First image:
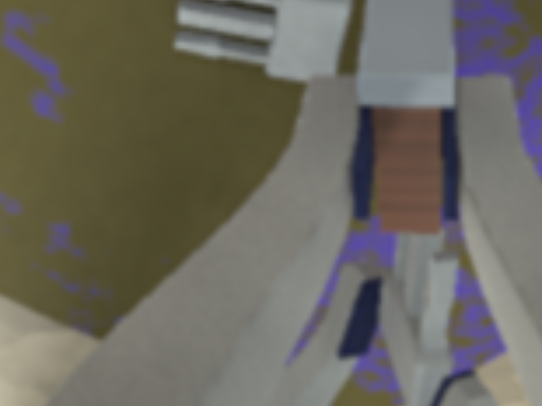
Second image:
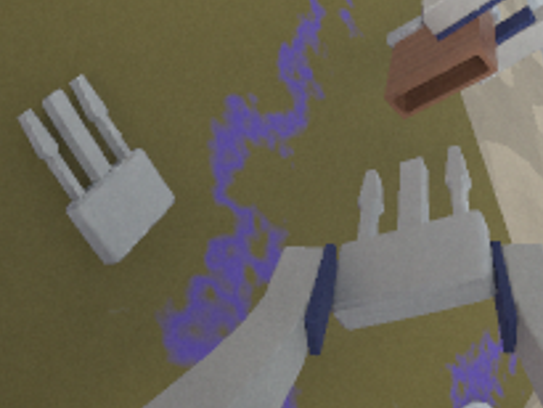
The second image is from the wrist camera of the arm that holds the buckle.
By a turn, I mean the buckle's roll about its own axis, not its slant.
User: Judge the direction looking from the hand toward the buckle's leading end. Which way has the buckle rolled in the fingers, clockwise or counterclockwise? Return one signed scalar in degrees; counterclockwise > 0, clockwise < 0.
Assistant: 18
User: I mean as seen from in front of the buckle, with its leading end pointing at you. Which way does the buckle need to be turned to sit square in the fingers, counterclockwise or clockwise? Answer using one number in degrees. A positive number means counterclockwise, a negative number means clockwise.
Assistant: 18
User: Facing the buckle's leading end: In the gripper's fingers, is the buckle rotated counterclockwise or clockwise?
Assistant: Clockwise
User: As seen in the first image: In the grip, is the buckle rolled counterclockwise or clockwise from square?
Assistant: Clockwise
